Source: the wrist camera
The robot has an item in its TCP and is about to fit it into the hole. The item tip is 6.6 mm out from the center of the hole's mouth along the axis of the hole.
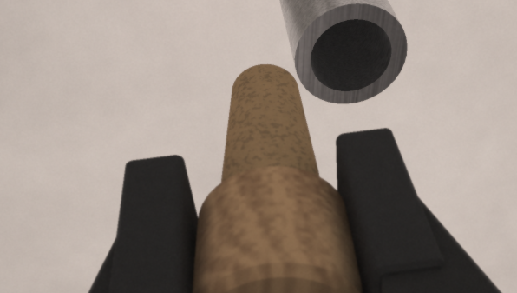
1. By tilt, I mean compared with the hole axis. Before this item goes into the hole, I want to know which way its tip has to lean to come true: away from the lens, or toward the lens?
Toward the lens
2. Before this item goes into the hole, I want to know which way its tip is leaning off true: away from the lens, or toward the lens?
Away from the lens
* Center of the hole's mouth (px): [351, 56]
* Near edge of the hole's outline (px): [344, 20]
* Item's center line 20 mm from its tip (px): [270, 171]
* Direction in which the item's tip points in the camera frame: [-0.07, -0.63, 0.78]
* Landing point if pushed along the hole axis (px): [262, 72]
